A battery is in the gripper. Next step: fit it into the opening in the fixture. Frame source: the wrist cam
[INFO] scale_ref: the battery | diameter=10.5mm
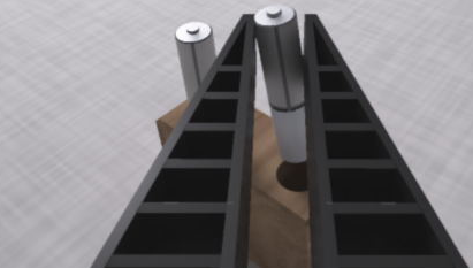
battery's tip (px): (297, 150)
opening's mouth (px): (298, 173)
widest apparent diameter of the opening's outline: 46 px
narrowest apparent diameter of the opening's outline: 35 px
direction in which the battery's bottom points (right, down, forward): [0.14, 0.83, 0.54]
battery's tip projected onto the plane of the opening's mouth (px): (297, 154)
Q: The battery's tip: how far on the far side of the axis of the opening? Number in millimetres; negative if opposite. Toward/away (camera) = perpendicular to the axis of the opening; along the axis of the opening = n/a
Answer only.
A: 7
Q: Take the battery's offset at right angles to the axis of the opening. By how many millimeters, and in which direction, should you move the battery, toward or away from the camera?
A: 7 mm toward the camera
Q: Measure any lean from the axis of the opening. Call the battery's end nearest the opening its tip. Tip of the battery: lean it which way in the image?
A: Left
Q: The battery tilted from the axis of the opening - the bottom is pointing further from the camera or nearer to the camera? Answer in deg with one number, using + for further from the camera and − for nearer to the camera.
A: -3
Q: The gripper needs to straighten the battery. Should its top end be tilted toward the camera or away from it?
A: toward
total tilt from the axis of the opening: 6 degrees
